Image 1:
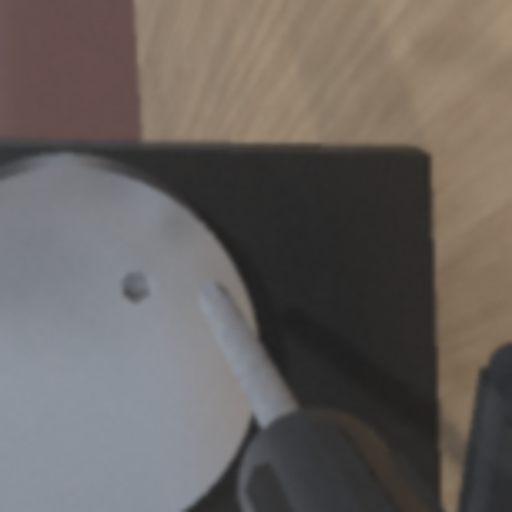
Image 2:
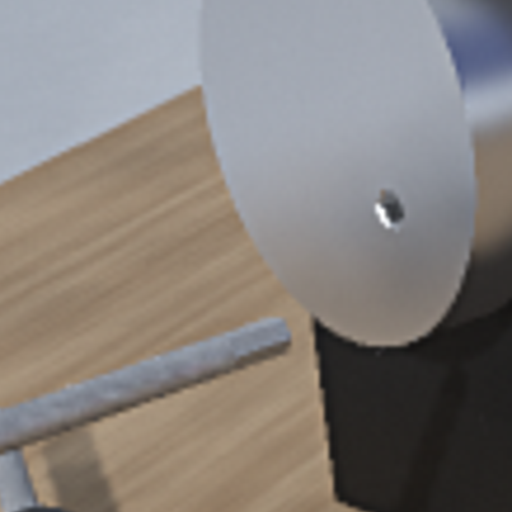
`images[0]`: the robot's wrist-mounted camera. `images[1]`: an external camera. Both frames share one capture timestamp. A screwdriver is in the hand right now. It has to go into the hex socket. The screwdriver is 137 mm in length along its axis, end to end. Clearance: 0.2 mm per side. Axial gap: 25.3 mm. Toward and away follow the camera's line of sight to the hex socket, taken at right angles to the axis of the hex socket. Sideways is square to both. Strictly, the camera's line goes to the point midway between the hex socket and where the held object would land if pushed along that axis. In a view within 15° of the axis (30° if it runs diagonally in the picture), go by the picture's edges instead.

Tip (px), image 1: (212, 295)
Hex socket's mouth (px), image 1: (136, 287)
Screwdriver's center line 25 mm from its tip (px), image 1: (239, 344)
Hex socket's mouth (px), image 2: (390, 209)
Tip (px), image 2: (282, 333)
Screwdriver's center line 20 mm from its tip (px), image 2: (164, 375)
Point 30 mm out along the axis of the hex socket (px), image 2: (222, 265)
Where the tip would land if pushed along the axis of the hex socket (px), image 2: (423, 284)
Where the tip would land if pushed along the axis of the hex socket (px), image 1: (191, 257)
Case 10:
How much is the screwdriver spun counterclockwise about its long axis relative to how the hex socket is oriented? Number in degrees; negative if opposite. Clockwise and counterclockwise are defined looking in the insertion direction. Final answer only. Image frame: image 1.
-1
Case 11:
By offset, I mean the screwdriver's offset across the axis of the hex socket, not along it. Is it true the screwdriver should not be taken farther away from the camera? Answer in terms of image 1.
No
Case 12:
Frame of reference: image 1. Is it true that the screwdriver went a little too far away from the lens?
No
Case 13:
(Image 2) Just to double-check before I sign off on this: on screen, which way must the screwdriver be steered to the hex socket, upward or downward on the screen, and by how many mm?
Upward, 12.3 mm
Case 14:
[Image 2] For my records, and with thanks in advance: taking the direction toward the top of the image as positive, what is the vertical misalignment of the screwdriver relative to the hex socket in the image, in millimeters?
-12.3 mm
